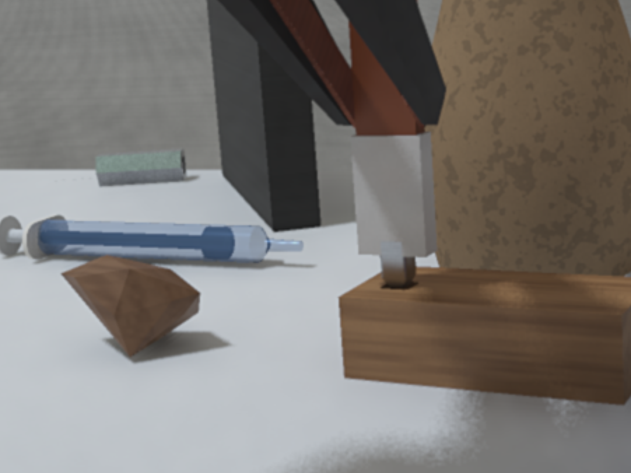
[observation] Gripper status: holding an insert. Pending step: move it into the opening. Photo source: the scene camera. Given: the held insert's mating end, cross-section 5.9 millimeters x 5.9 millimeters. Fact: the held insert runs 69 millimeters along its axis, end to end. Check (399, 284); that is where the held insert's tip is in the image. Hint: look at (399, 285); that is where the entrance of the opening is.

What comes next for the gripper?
It's lined up and straight, so slide it straight in.
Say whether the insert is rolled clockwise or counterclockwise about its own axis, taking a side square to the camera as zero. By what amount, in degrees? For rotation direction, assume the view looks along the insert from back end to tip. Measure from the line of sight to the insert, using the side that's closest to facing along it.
24.8° clockwise
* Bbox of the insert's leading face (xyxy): [387, 281, 411, 287]
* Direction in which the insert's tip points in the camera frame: [0.07, 0.98, 0.21]
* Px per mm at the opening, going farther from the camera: 1.2
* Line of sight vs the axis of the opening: 75.3°
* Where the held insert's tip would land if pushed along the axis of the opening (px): (399, 285)
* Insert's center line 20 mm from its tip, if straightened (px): (393, 188)
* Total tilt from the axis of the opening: 0.0°
